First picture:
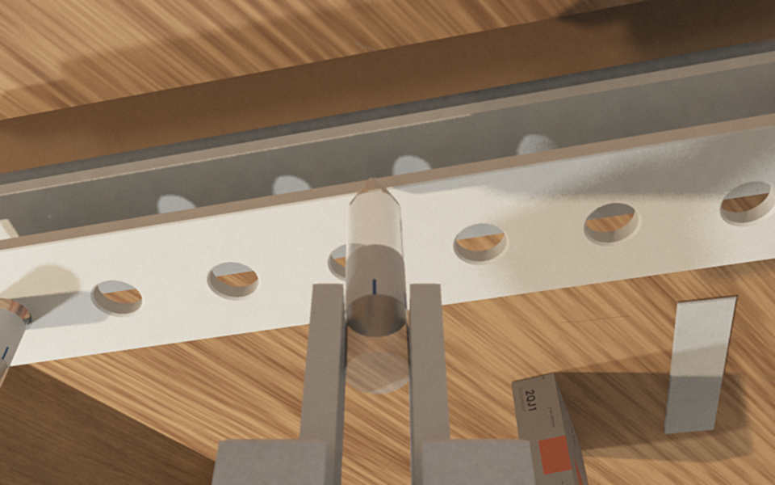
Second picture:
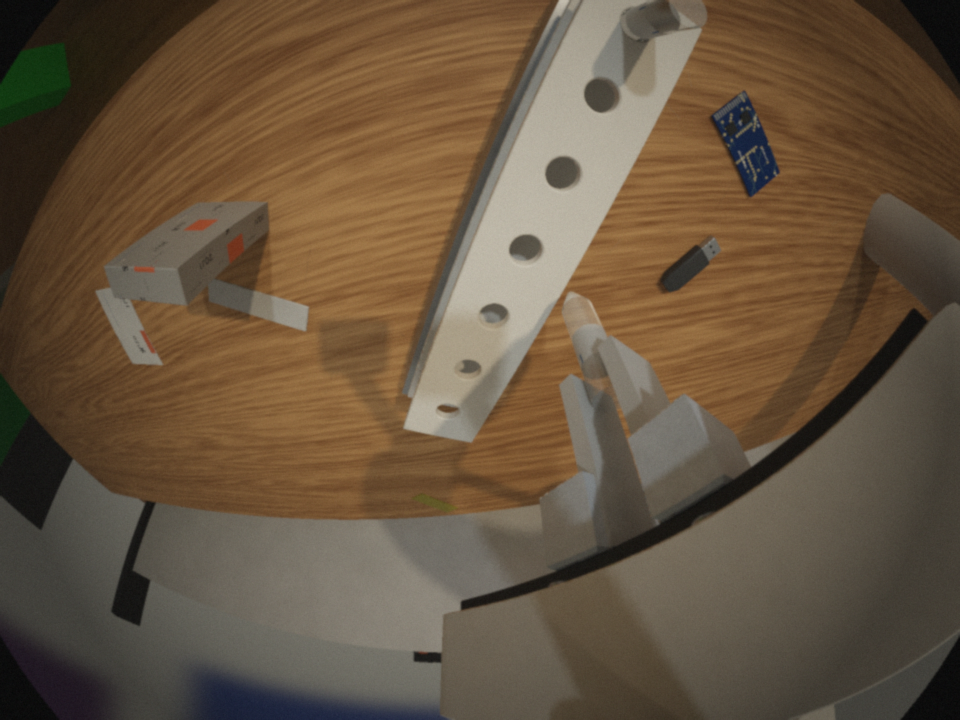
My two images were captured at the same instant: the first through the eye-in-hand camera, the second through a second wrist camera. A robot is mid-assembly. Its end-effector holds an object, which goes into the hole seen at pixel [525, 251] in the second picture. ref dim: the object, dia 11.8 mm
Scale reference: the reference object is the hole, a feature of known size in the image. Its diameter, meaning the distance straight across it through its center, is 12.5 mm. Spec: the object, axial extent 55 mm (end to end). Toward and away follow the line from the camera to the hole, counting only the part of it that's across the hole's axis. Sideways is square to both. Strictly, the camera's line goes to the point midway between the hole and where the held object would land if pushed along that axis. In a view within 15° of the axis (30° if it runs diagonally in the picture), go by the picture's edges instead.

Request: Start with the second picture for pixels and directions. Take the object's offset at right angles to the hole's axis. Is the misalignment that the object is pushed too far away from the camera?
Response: Yes

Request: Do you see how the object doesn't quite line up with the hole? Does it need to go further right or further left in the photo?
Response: It needs to go further left.

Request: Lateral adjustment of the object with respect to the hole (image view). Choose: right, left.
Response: Left

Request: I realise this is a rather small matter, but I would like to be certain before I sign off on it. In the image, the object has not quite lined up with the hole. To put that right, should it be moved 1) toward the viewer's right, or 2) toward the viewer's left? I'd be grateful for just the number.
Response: 2
